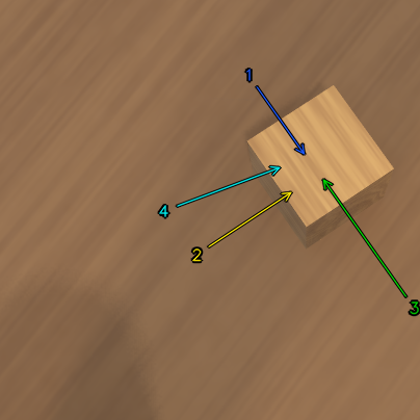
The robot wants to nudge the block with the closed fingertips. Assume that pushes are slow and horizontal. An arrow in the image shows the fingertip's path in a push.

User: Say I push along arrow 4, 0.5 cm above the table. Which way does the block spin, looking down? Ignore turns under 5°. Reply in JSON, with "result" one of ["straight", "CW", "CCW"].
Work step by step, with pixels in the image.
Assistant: The push goes from (177, 206) to (279, 167).
In the image, it goes mostly right.
The center of mass is at (319, 170). Projected to the push's height, it's at (318, 180).
The push's line passes above the center of mass.
Pushing right, above the center of mass, turns it clockwise.
Answer: {"result": "CW"}
